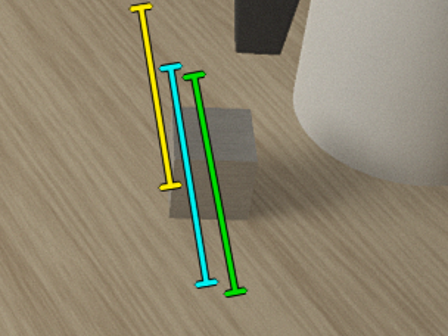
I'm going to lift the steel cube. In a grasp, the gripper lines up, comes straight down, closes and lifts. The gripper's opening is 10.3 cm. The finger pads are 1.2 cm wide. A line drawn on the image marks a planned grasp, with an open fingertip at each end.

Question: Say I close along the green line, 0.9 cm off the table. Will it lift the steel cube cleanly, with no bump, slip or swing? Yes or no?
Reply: Yes
